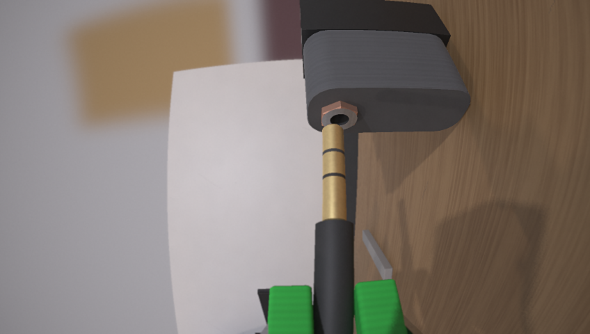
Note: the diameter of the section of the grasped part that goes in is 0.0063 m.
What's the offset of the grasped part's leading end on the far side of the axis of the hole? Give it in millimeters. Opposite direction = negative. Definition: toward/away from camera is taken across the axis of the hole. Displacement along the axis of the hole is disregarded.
-11.8
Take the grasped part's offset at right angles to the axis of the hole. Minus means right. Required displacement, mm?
-2.6 mm
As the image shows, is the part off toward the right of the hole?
No
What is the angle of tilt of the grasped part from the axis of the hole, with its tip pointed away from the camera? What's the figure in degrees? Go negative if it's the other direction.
-0.4
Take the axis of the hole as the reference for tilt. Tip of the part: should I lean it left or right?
Left.
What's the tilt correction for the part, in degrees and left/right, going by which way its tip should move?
3.8° left
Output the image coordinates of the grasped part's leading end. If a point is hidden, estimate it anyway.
[332, 127]
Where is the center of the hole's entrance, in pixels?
[339, 119]
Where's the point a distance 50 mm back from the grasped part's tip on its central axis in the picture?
[333, 303]
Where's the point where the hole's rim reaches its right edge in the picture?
[349, 118]
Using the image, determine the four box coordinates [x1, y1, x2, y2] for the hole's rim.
[329, 113, 349, 125]
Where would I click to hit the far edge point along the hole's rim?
[340, 125]
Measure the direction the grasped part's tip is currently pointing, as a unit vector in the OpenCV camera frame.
[0.04, -0.89, 0.45]
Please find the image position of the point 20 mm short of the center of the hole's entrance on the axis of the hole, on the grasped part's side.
[345, 169]
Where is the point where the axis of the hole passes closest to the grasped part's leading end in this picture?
[343, 147]
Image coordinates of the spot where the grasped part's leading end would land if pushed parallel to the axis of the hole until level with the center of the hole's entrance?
[329, 99]
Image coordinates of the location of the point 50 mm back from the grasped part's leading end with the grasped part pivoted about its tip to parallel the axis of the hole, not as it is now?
[347, 302]
